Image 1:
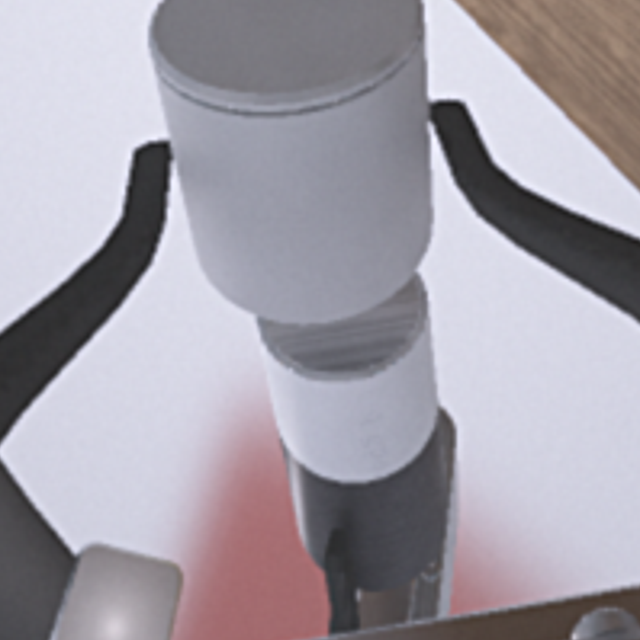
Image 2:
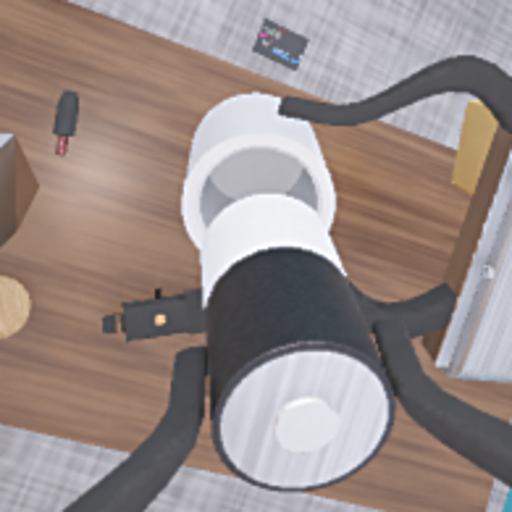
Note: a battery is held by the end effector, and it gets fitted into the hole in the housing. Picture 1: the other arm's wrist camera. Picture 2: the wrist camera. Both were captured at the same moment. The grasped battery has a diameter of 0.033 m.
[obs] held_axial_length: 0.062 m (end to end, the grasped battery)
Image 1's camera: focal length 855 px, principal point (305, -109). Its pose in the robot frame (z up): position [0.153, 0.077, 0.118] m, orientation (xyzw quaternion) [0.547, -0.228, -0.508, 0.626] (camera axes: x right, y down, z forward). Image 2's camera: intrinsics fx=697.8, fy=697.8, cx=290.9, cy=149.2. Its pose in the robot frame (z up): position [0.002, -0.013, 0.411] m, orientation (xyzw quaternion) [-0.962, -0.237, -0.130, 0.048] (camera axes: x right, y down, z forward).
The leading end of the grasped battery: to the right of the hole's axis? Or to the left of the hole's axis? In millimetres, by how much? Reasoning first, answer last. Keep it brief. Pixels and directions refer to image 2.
Leading end at (265, 252), hole at (259, 206)
Gap along the axis ≈ 21.9 mm
Pushed straight in, it lands at (262, 217)
Its miss has a component of 2.4 px right
Scale that way ≈ 3.52 px/mm
Offset = 2.4 / 3.52 = 0.7 mm
So: 0.7 mm right

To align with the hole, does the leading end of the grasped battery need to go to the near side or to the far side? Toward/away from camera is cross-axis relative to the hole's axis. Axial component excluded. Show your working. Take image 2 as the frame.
Image 2: leading end at (265, 252), hole at (259, 206)
Image 1: leading end at (341, 302), hole at (312, 215)
Let g be the gap along the axis, d the offset away from image 2's camera, and s the offset to the right in image 2
s ≈ 0.7 mm
In image 2 it looks 11.9 mm out along the axis: 0.39 g + 0.92 d = 11.9
In image 1 it looks 16.1 mm out along the axis: 0.67 g + 0.23 d + 0.7 s = 16.1
Solving: g = 22.1 mm, d = 3.6 mm
So: near side
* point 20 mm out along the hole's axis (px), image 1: (322, 290)
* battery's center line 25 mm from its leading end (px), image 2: (278, 306)
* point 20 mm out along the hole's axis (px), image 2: (261, 236)
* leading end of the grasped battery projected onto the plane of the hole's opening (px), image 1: (331, 220)

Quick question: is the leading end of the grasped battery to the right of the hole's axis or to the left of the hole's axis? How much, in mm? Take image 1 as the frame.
3.2 mm right

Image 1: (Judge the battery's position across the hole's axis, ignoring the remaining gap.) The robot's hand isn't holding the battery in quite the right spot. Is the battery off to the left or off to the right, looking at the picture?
It's off to the right.
